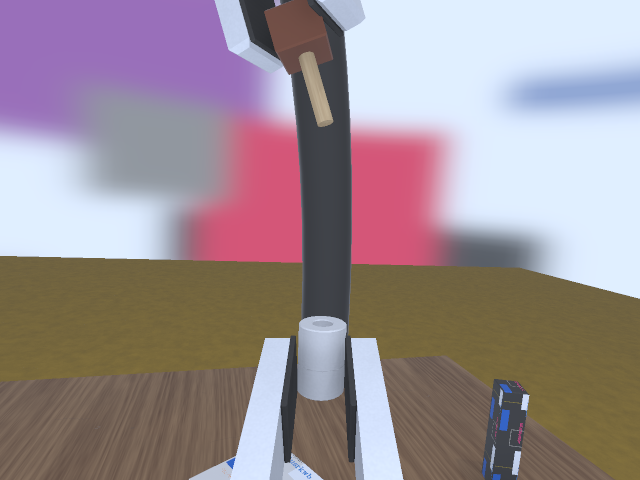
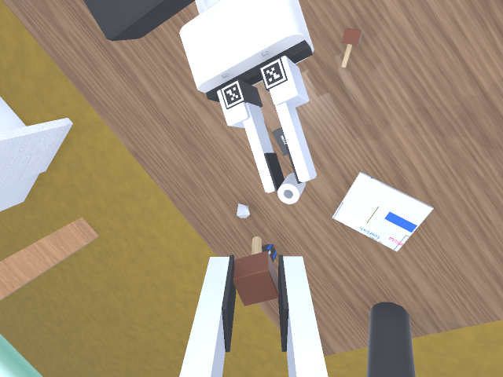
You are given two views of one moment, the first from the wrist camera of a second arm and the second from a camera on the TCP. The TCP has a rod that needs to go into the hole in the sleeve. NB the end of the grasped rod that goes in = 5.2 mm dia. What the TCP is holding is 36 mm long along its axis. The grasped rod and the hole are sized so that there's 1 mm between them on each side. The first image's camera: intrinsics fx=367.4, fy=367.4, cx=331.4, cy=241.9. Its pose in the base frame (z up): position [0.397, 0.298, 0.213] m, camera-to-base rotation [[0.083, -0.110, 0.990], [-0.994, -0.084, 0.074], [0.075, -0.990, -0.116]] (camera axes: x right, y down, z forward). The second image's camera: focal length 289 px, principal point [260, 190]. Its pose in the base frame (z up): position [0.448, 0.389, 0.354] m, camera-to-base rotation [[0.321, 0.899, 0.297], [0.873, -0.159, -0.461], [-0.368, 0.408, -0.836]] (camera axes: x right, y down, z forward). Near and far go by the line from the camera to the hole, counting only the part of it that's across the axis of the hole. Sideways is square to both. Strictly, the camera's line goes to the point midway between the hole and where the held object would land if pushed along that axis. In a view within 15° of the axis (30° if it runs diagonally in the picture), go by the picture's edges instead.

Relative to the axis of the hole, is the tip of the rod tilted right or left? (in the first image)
right
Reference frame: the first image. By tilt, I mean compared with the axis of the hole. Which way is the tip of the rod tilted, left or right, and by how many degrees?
Right, 18 degrees
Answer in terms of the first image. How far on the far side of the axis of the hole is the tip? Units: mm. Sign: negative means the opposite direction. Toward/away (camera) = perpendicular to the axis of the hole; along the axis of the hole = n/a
-3.1
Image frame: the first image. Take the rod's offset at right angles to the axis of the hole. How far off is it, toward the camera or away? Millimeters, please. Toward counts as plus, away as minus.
+3.1 mm
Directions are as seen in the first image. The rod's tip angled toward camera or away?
toward
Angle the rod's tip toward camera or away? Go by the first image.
away
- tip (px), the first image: [325, 123]
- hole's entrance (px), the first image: [322, 323]
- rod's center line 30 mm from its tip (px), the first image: [299, 33]
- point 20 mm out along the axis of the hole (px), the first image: [324, 266]
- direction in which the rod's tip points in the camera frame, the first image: [0.27, 0.96, -0.02]
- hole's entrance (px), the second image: [288, 194]
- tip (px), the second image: [257, 240]
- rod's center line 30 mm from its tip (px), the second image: [256, 279]
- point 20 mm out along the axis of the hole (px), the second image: [280, 206]
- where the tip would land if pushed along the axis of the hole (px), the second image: [288, 190]
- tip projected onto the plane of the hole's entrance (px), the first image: [318, 325]
